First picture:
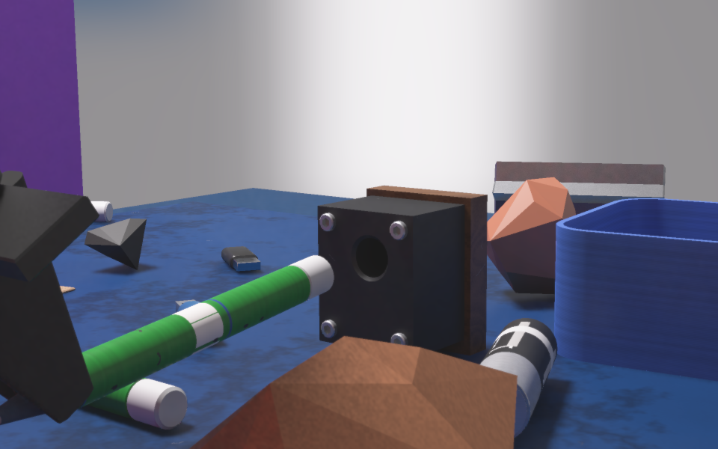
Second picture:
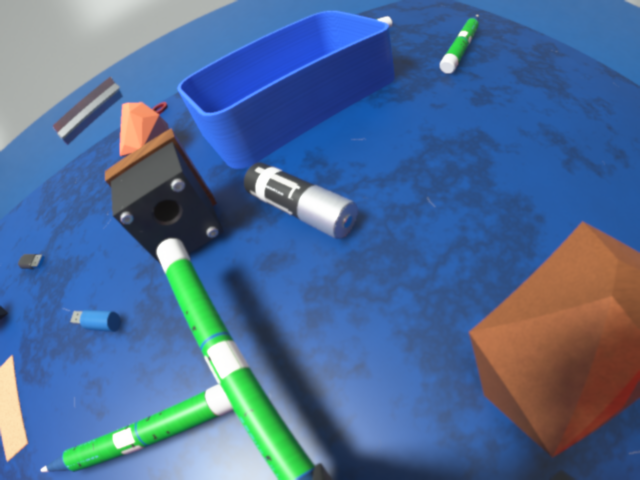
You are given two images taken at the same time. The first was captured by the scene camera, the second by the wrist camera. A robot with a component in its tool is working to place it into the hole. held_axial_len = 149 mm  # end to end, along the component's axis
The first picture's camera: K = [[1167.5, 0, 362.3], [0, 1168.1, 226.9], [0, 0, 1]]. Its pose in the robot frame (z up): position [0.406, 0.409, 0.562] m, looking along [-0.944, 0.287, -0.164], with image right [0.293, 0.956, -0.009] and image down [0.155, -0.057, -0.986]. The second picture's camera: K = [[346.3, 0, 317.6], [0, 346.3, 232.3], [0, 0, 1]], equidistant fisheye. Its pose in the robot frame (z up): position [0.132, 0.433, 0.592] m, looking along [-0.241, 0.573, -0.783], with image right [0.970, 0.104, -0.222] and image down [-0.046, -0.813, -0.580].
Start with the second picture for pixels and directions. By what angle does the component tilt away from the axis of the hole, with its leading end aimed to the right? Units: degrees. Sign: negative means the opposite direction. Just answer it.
-7

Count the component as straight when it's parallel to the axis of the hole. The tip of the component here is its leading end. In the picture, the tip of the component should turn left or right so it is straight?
right

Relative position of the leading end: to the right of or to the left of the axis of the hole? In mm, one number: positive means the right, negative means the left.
-3

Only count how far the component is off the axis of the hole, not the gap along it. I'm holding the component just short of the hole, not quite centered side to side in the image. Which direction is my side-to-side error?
Leftward.

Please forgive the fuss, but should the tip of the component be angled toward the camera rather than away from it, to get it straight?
No

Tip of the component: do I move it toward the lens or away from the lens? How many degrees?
Away from the lens, 2°

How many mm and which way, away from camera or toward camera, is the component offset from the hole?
4 mm away from the camera.

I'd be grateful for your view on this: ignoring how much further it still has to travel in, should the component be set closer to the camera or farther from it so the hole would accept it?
closer
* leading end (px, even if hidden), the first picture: (319, 273)
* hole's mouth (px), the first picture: (369, 258)
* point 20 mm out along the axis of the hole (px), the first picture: (334, 267)
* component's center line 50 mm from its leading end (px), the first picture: (228, 314)
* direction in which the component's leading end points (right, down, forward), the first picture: [0.54, -0.22, 0.81]
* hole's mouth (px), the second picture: (167, 212)
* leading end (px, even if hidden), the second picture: (169, 247)
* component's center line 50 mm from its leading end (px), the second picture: (209, 330)
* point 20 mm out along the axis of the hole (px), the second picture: (173, 237)
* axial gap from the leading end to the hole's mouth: 22 mm
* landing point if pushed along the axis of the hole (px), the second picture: (162, 219)
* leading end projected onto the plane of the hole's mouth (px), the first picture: (359, 263)
